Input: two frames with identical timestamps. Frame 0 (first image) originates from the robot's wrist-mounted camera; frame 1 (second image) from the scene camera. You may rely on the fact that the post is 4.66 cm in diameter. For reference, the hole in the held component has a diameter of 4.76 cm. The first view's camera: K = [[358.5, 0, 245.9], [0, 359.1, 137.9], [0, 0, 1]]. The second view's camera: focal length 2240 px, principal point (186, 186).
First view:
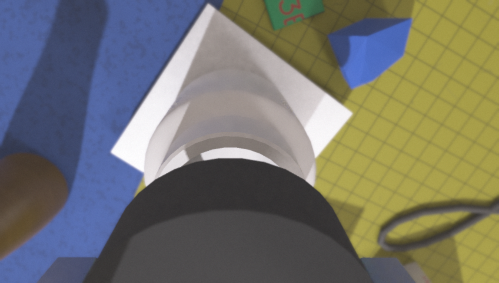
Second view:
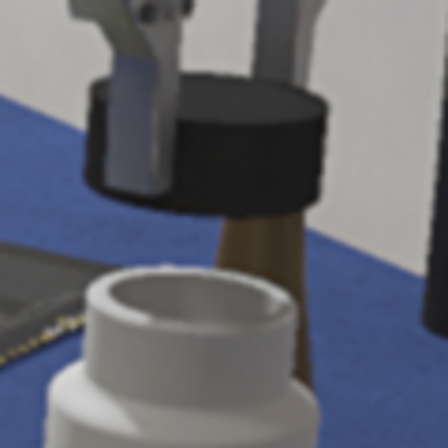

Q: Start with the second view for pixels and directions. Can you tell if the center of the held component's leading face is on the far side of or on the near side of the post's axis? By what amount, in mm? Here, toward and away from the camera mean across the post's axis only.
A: 0 mm
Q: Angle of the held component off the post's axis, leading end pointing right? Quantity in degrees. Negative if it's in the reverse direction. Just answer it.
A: 0
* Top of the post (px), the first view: (230, 209)
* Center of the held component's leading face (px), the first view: (229, 267)
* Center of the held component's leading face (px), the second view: (201, 187)
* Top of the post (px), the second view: (193, 296)
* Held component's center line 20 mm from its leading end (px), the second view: (209, 98)
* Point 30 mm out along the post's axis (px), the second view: (203, 165)
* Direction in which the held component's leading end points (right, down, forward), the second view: [-0.08, 0.97, 0.25]
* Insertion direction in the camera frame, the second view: [-0.08, 0.97, 0.24]
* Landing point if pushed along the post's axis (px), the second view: (192, 296)
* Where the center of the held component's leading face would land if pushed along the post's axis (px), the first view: (230, 209)
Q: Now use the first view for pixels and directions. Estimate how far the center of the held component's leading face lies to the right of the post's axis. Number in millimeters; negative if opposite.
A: 0
